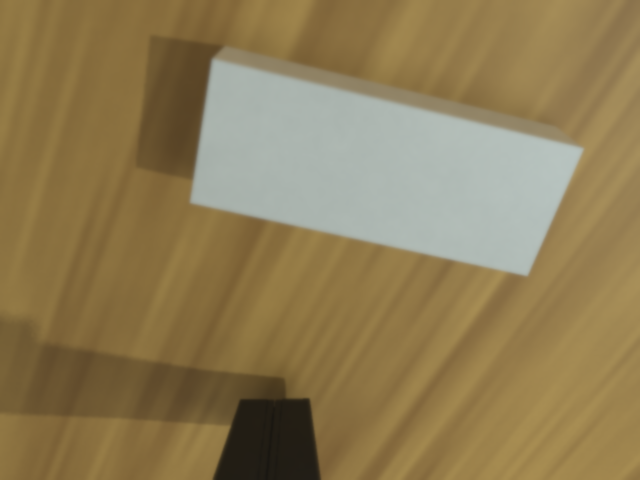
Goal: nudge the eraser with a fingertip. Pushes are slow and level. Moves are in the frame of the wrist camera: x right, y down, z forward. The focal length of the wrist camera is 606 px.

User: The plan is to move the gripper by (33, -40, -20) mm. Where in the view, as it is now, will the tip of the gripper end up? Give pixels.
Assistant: (489, 192)

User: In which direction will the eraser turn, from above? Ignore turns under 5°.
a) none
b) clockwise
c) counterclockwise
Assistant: c
